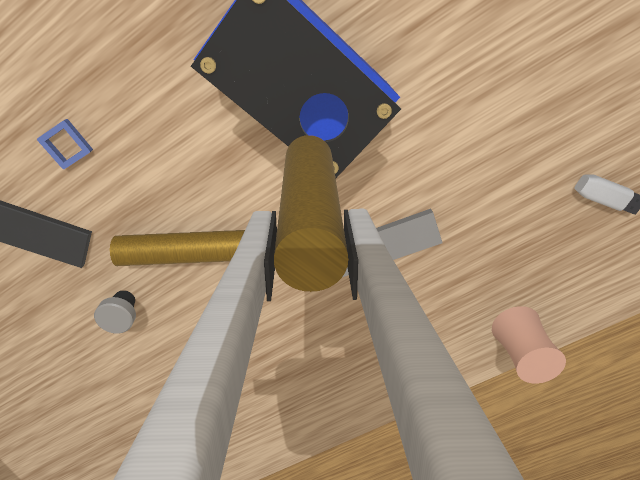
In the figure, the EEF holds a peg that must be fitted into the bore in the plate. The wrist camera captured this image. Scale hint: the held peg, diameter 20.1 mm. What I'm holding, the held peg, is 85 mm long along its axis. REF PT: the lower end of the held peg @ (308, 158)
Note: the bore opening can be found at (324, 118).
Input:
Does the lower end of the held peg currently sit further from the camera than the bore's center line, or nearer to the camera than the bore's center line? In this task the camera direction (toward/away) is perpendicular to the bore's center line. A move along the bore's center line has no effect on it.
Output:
further
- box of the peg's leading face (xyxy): [285, 135, 331, 179]
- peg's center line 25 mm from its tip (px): (309, 179)
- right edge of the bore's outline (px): (348, 116)
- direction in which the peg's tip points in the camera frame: [0.00, -0.47, 0.88]
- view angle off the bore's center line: 14.1°
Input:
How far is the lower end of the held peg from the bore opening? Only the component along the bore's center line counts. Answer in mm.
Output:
Hard to tell from nearly end-on: probably 0 to 15 mm. A side view would settle it.
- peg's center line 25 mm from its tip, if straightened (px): (309, 179)
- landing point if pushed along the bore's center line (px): (308, 149)
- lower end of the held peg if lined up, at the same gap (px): (325, 125)
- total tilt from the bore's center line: 0.0°
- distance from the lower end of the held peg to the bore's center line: 16 mm
